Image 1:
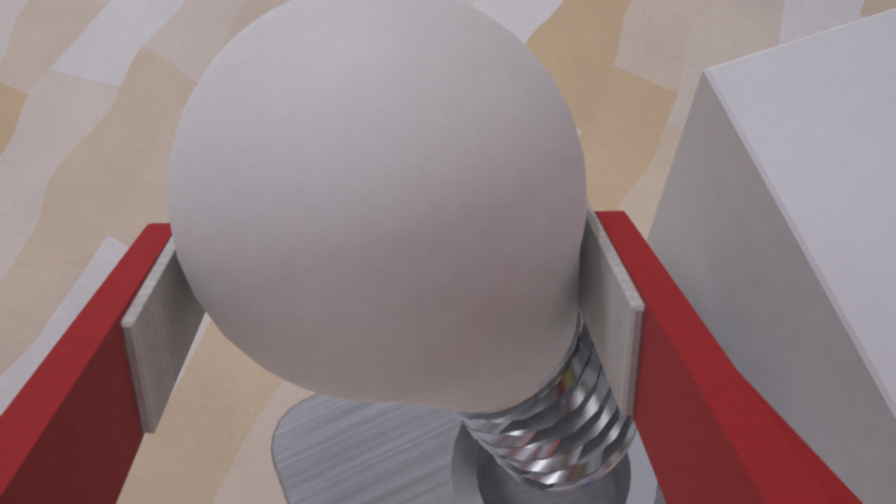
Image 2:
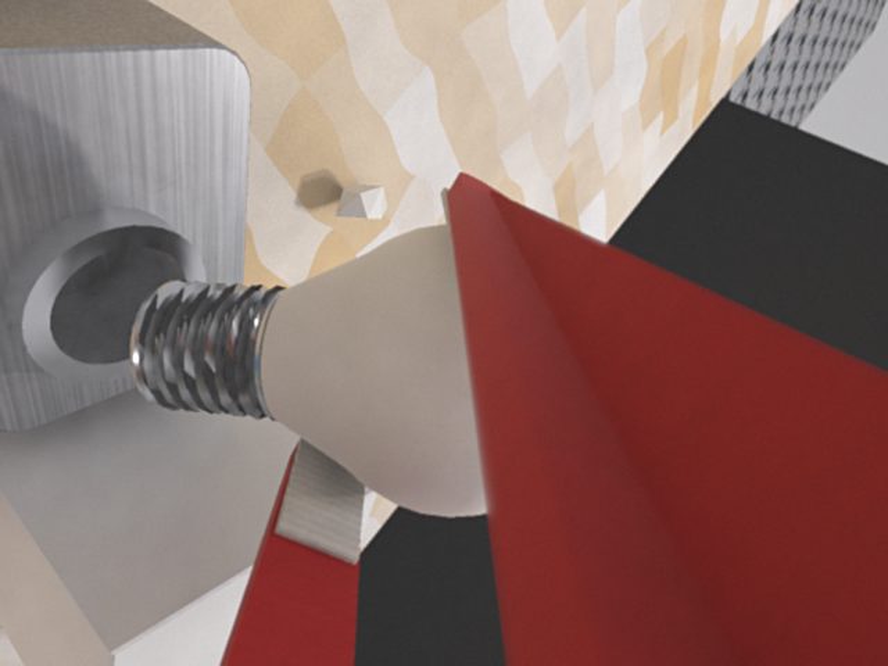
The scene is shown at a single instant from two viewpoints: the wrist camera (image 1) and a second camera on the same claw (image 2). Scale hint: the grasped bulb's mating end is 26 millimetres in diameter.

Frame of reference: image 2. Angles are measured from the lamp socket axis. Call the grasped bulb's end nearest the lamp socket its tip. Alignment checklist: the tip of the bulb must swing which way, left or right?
right
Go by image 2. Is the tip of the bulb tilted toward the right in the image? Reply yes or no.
no
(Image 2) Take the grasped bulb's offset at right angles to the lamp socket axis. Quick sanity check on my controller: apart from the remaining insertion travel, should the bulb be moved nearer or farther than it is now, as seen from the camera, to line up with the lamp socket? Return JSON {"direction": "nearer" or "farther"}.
{"direction": "nearer"}
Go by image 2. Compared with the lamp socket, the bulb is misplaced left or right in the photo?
Right
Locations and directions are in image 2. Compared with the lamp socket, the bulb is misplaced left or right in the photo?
Right
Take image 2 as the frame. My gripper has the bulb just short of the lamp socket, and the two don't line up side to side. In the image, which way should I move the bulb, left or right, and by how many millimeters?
Left, 1.3 mm
